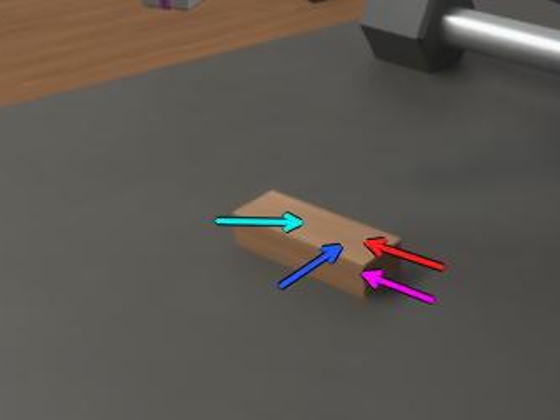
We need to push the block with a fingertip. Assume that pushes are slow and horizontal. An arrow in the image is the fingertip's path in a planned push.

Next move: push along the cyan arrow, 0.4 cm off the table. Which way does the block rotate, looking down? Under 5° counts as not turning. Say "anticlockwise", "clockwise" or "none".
clockwise
